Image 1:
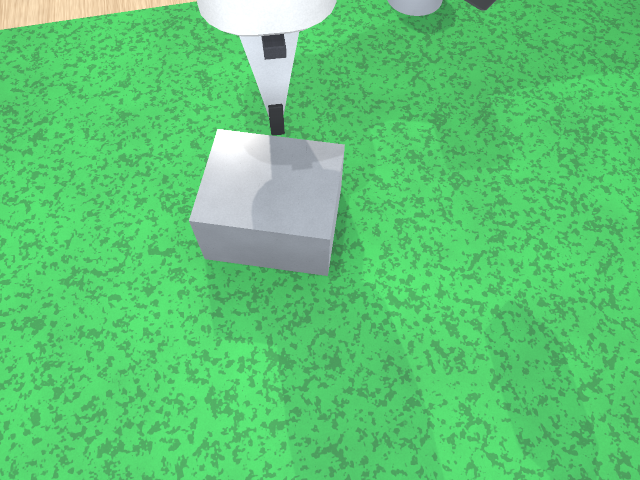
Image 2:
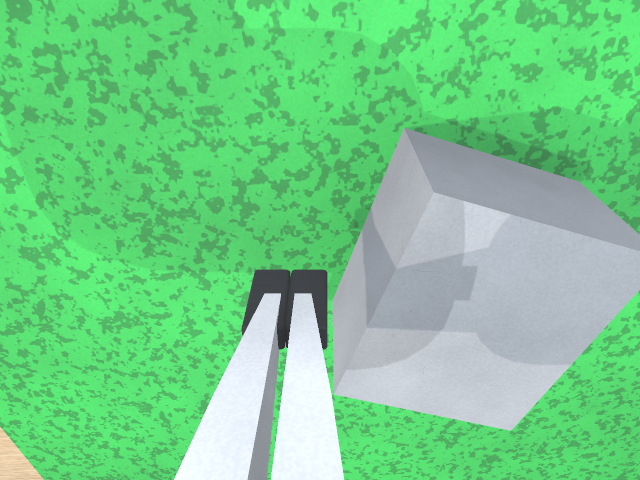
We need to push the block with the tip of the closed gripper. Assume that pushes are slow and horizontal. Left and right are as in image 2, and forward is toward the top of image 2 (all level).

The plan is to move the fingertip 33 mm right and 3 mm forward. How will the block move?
It slides, and turns clockwise by about 10° (seen from above).
